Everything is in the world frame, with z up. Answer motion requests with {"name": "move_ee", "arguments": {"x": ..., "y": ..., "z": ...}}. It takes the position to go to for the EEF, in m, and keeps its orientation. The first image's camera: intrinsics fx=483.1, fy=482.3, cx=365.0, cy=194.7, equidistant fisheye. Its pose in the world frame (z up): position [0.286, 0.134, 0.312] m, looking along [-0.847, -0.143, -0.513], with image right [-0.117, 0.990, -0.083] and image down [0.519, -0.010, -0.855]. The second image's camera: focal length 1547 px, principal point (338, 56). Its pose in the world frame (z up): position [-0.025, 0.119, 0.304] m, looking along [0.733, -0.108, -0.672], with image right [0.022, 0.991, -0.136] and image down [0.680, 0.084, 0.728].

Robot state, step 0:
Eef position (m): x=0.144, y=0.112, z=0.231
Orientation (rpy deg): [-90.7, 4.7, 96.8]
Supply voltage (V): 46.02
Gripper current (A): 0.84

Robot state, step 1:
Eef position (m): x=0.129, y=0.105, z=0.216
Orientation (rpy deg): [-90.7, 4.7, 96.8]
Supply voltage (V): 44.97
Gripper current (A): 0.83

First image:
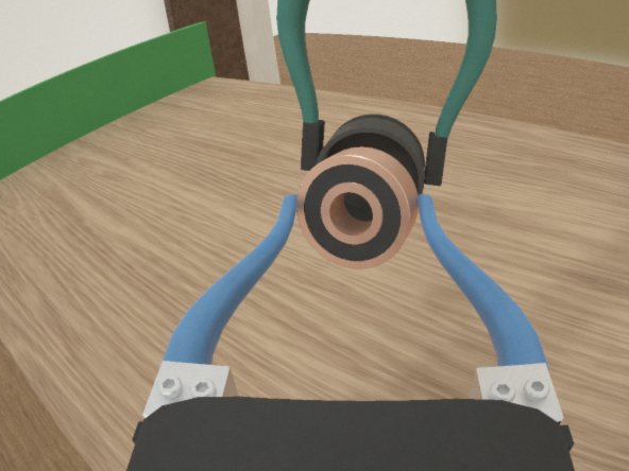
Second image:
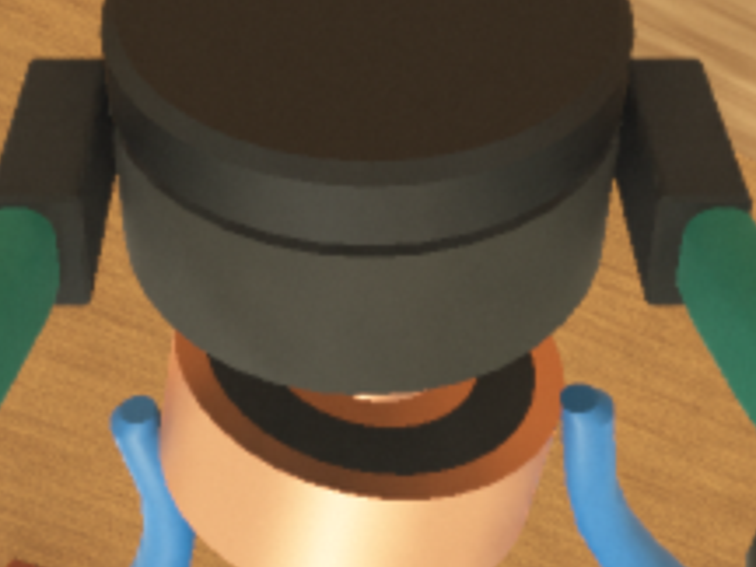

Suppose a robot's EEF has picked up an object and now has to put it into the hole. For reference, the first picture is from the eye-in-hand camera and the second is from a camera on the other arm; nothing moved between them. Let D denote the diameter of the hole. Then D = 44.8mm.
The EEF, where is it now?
x=0.129, y=0.105, z=0.216
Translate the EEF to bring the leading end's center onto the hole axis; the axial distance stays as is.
{"name": "move_ee", "arguments": {"x": 0.129, "y": 0.104, "z": 0.217}}
